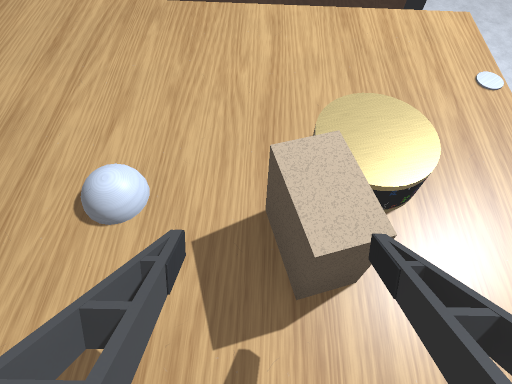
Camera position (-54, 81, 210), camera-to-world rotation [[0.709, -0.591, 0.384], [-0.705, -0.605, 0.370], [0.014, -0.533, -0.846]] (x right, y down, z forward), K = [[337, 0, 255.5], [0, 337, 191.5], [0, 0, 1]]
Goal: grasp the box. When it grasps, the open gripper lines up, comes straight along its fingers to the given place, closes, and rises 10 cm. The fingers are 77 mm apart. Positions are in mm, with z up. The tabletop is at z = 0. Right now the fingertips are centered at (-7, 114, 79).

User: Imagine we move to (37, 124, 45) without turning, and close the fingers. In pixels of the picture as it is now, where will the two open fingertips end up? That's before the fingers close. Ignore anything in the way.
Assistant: (244, 204) and (380, 206)

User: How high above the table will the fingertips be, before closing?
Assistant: 45 mm

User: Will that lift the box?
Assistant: Yes
